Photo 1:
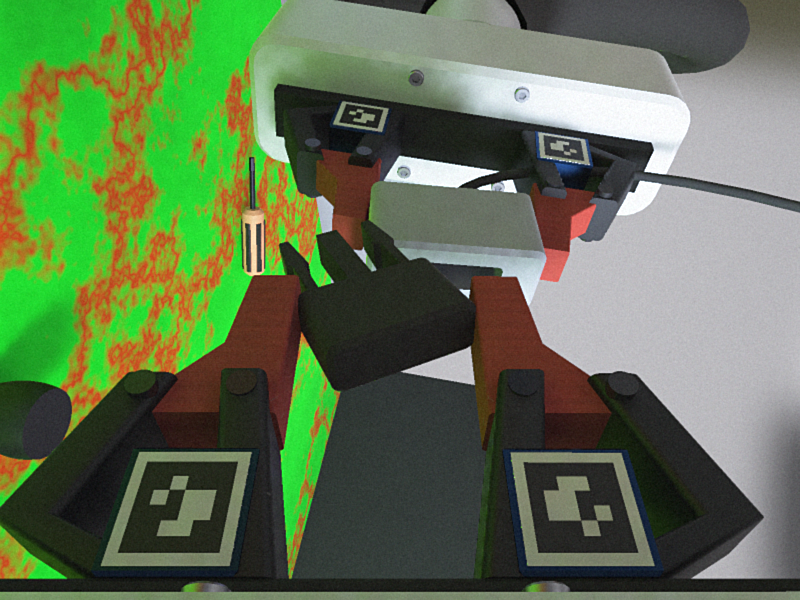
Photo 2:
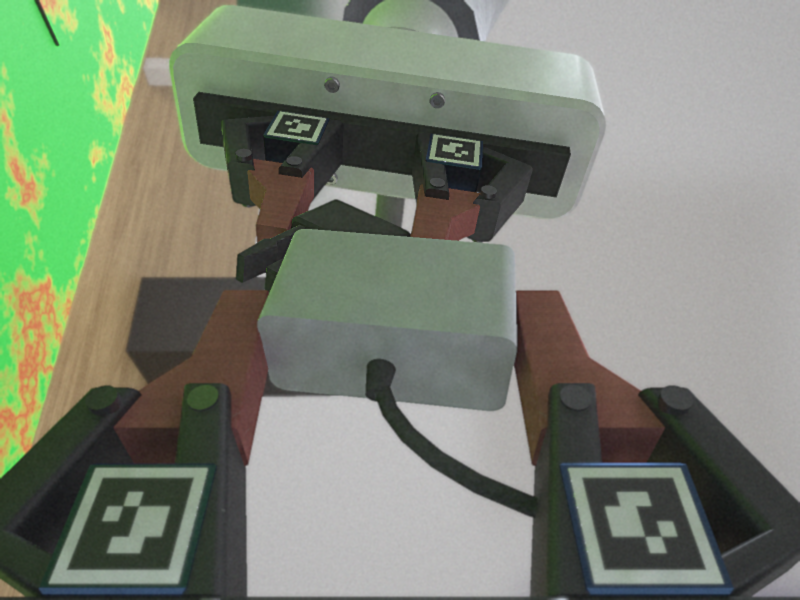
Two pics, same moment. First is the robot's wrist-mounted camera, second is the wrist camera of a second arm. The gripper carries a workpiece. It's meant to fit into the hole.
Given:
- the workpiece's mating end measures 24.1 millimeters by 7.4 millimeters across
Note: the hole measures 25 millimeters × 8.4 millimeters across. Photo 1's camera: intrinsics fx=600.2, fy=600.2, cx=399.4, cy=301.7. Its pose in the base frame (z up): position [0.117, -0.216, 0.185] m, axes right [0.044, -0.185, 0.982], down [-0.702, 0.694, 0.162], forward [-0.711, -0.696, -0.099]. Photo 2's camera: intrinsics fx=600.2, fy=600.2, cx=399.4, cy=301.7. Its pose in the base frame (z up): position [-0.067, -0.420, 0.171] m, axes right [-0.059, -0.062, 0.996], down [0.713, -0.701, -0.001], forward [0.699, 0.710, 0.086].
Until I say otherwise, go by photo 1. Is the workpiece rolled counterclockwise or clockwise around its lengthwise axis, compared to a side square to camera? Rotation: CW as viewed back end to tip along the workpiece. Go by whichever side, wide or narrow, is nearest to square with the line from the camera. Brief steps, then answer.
Across its tip, its midline runs from [281, 258] to [371, 234]
Square to the camera, that would run from [289, 275] to [365, 216]
So it's rolled about 25° clockwise
Final answer: clockwise

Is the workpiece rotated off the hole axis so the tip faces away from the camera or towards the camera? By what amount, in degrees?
14° away

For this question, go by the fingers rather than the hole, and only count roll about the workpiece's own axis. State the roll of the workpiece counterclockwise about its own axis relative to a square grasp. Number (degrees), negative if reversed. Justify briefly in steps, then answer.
Across its tip, its midline runs from [281, 258] to [371, 234]
Square in the fingers, that would run from [280, 254] to [372, 237]
So it's rolled about 5° counterclockwise
Final answer: 5

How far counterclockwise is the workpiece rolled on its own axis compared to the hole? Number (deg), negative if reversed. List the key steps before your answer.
Across its tip, its midline runs from [281, 258] to [371, 234]
Matched to the hole, that would run from [280, 252] to [372, 239]
So it's rolled about 8° counterclockwise
Final answer: 8

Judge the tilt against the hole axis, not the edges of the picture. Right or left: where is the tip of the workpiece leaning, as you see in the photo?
left

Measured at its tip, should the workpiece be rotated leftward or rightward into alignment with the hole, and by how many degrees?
Rightward, 24°

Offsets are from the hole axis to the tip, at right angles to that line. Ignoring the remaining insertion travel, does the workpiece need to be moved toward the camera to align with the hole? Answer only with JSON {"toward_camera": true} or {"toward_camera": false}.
{"toward_camera": false}

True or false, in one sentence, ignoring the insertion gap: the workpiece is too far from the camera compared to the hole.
False, it is not too far from the camera.

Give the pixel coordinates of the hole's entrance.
[451, 276]

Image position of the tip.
[327, 245]

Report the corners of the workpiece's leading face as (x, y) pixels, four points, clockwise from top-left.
[278, 243], [370, 219], [373, 248], [284, 272]

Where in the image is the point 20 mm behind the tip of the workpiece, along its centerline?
[359, 286]

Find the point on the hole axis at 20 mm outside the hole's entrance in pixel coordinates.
[456, 336]

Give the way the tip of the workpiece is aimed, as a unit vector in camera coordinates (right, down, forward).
[-0.41, -0.48, 0.78]

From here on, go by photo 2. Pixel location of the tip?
[271, 285]

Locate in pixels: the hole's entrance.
[399, 274]

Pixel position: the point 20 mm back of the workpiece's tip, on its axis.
[322, 256]

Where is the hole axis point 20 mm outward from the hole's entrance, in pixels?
[410, 217]

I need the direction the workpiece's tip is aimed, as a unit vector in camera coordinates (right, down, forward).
[-0.49, 0.39, -0.78]

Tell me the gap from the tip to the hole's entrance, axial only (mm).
5.3

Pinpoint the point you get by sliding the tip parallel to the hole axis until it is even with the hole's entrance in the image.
[265, 301]

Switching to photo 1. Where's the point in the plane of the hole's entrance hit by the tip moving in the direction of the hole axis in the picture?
[329, 231]

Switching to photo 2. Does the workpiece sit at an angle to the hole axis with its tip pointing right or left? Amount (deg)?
26° left

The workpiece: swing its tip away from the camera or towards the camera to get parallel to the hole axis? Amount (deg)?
9° away

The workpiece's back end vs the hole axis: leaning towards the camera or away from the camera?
away
